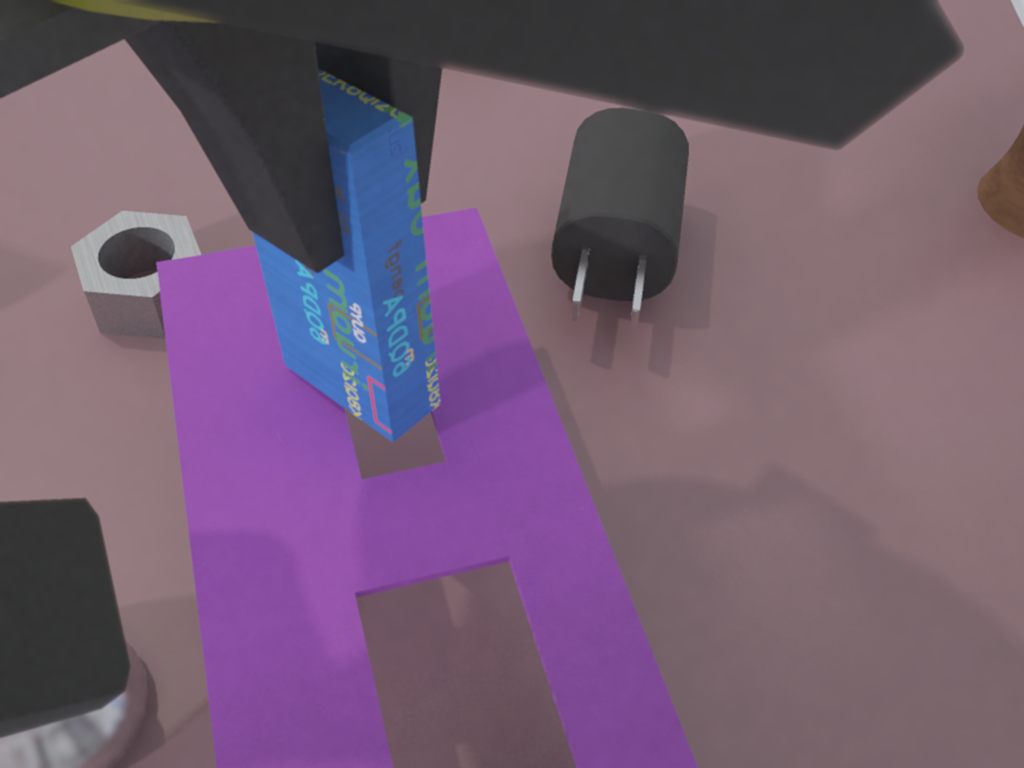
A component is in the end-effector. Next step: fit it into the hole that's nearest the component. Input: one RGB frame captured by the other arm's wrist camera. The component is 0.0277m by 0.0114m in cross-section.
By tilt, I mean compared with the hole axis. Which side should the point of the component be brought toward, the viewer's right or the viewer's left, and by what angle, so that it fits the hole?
The viewer's left, 2°

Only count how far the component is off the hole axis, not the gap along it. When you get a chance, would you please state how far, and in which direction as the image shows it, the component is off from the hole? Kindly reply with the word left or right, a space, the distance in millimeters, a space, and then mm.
left 3.9 mm

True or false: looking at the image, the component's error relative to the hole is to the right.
False

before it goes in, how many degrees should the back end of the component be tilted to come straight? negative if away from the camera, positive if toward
+4°

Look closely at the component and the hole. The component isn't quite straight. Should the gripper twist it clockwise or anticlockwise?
clockwise

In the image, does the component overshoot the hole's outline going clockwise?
No.

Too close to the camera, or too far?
Too far.
